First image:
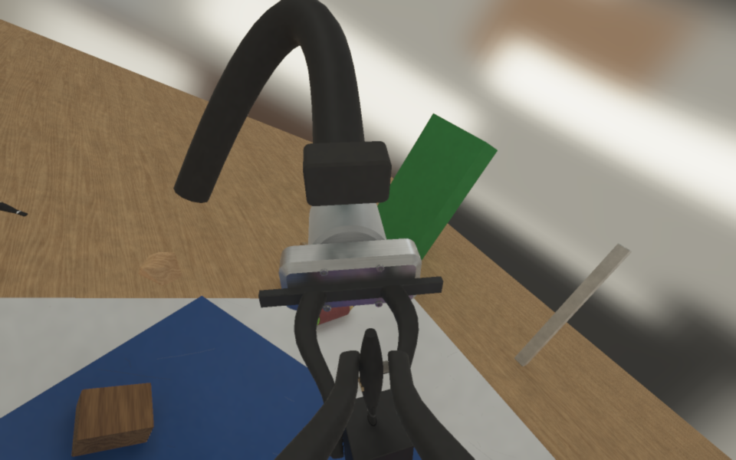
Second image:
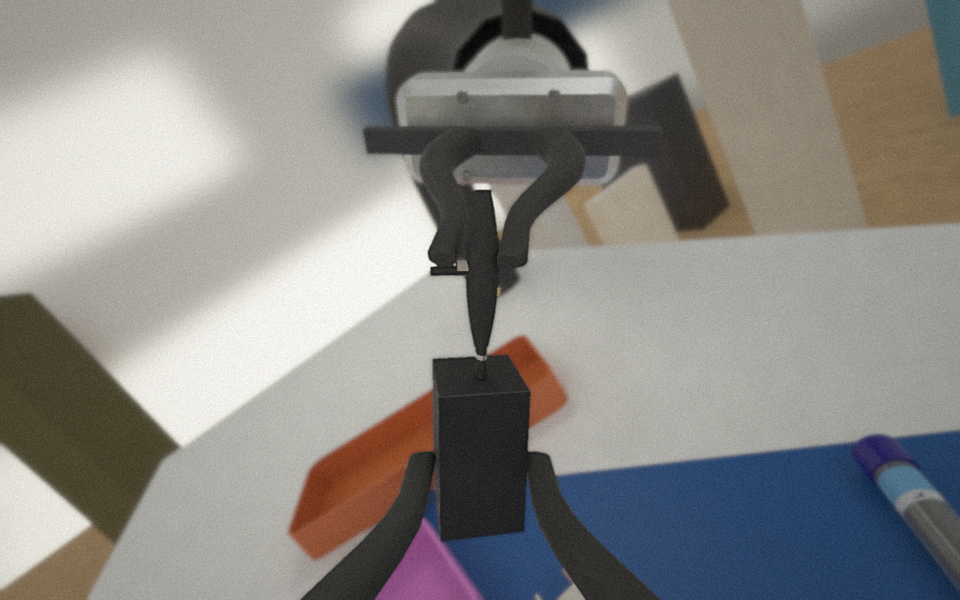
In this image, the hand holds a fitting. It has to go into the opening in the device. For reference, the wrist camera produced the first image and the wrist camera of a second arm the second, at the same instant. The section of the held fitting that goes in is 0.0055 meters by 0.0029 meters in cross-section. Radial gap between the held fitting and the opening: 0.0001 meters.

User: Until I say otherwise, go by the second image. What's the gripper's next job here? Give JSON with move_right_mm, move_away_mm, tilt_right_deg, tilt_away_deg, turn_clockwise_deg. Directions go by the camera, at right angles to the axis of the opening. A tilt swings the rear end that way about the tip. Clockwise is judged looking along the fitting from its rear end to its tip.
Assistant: {"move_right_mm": 0.0, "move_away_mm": 0.1, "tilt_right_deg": 0, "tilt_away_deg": 0, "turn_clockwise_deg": 0}
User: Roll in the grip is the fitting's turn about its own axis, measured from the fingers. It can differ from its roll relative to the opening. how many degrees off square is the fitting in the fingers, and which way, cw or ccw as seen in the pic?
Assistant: 17° ccw
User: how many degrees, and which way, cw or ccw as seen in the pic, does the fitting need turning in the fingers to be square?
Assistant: 17° cw
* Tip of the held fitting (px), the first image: [371, 418]
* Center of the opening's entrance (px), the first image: [372, 418]
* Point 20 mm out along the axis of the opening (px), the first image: [371, 384]
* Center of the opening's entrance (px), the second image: [480, 375]
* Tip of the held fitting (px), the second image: [480, 375]
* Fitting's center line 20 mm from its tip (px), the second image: [481, 297]
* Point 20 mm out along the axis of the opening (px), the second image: [481, 297]
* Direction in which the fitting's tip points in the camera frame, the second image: [-0.01, 0.97, 0.26]
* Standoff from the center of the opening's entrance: 0.2 mm
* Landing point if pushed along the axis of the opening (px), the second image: [480, 375]
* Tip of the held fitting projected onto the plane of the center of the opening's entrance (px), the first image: [371, 418]
